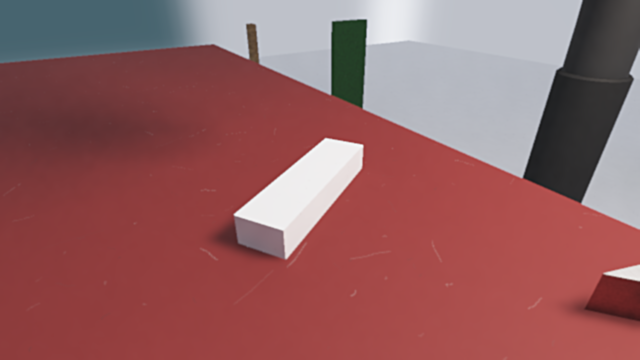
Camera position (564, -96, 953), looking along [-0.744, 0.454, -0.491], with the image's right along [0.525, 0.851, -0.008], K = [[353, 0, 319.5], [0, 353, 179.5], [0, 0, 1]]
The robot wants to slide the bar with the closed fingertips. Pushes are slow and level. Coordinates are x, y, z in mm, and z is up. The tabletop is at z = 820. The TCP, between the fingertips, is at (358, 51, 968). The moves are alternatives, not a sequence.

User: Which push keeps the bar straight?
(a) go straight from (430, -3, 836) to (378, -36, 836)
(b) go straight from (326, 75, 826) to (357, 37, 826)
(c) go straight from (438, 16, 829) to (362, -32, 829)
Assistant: (b)

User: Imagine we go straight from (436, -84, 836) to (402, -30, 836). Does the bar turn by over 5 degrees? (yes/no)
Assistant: no

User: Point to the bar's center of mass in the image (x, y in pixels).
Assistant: (309, 187)

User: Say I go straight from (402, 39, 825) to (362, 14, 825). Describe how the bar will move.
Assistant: It slides, and turns counterclockwise by about 35° (seen from above).

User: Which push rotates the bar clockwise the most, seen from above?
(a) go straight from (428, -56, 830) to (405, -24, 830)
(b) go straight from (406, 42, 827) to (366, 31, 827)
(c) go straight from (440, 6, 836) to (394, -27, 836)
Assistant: (c)

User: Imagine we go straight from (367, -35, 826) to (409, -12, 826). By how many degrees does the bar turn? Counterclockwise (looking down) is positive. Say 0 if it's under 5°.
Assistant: 35
